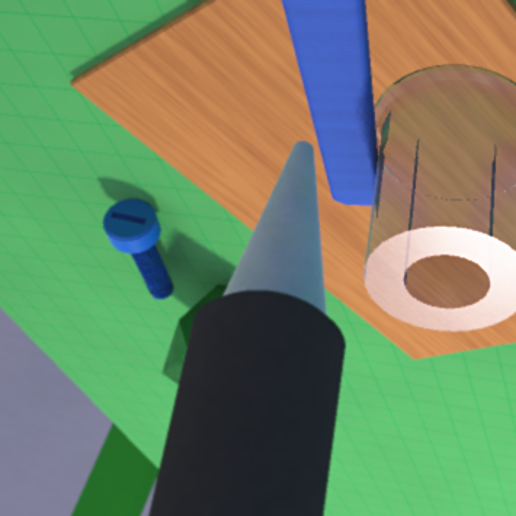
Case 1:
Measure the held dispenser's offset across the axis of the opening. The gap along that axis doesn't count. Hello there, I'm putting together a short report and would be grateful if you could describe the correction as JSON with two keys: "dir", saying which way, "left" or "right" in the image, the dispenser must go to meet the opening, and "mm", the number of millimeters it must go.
{"dir": "right", "mm": 16.3}
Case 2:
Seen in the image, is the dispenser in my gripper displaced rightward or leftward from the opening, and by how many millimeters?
Leftward, 16.3 mm
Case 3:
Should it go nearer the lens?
No
